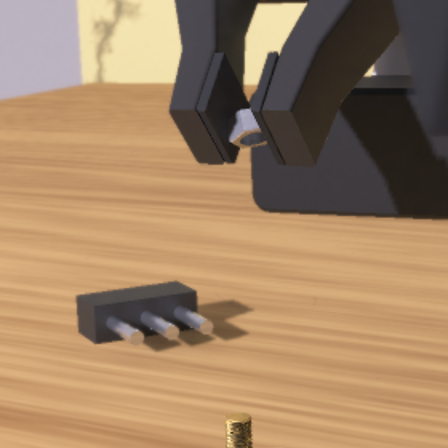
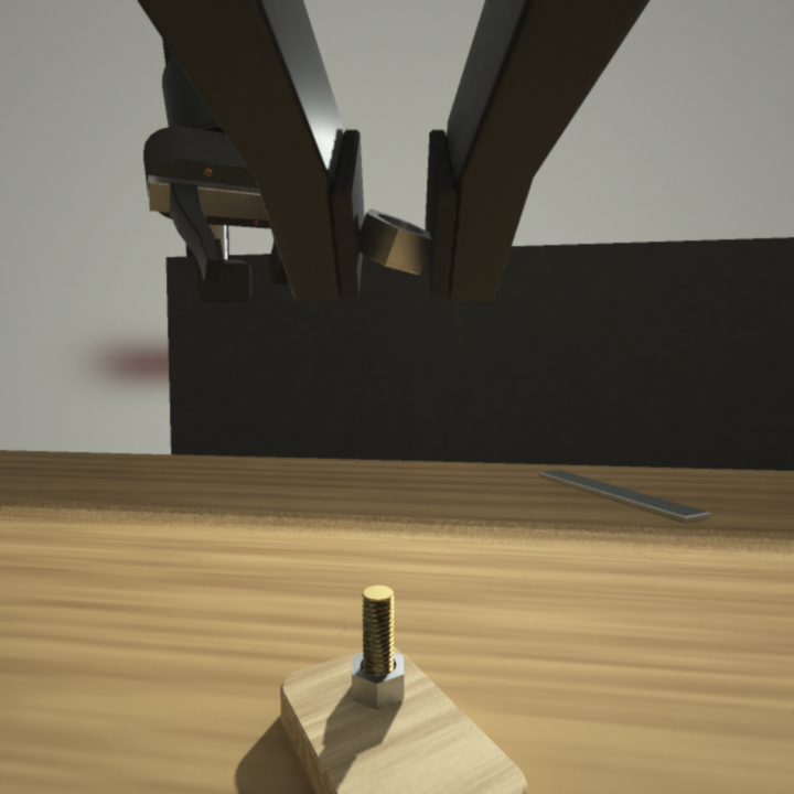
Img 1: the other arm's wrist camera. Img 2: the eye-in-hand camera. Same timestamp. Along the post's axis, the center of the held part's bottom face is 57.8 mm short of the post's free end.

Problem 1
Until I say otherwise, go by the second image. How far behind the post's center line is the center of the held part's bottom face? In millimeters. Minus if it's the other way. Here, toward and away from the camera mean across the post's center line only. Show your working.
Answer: The second image: lower end at [388, 258], post at [378, 592]
The first image: lower end at [255, 138], post at [238, 416]
Let g be the gap along the axis, d the offset away from the second image's camera, and s the offset to the right in the second image
s ≈ 1.8 mm
In the second image it looks 43.9 mm out along the axis: 0.9 g + 0.43 d = 43.9
In the first image it looks 60.5 mm out along the axis: 0.95 g - 0.3 d + 0.13 s = 60.5
Solving: g = 57.6 mm, d = -18.5 mm
Answer: -18.5
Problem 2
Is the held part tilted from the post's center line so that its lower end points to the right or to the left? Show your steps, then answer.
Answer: Lower end at [388, 258]
10 mm back along its center line: [414, 188]
If it were straight, that would be at [388, 187]
The difference has a component of 24.9 px to the right
At about 7.25 px/mm, that's 24.9 / 7.25 = 3.4 mm
Its back end leans asin(3.4 / 10) = 20° that way, so its lower end points to the left
Answer: left
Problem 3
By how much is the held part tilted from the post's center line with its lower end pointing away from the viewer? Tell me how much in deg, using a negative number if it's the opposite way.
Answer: 25
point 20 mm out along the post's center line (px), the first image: [235, 328]
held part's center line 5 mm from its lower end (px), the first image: [250, 117]
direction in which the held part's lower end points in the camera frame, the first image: [0.18, 0.96, -0.22]
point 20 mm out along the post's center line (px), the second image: [377, 486]
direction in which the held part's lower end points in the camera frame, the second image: [-0.36, 0.83, 0.43]
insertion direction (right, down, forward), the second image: [0.00, 1.00, 0.05]
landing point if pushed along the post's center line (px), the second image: [388, 650]
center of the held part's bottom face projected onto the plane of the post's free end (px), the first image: [261, 390]
